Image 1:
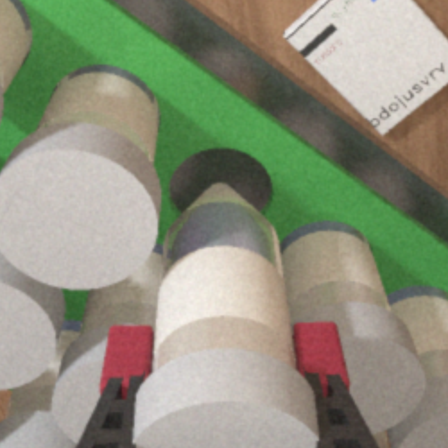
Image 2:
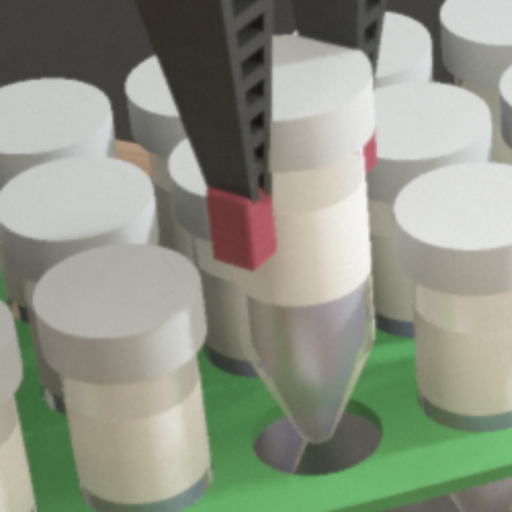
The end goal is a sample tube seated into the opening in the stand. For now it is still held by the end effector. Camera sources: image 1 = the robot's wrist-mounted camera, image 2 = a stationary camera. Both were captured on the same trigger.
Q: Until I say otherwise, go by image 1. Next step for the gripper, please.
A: It's lined up and straight, so slide it straight in.
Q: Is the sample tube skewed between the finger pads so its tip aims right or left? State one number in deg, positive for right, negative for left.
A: 0.0
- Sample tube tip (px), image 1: [219, 193]
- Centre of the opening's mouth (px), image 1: [220, 193]
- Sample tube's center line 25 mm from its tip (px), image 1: [221, 249]
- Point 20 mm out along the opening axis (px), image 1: [221, 236]
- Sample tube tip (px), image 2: [317, 433]
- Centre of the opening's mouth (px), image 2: [316, 434]
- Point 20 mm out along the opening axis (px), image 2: [309, 358]
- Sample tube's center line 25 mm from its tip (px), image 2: [308, 338]
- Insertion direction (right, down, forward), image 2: [0.07, 0.77, 0.63]
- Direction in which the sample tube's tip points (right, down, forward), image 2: [0.07, 0.77, 0.63]
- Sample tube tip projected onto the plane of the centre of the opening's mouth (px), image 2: [317, 433]
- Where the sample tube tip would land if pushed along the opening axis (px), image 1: [219, 193]
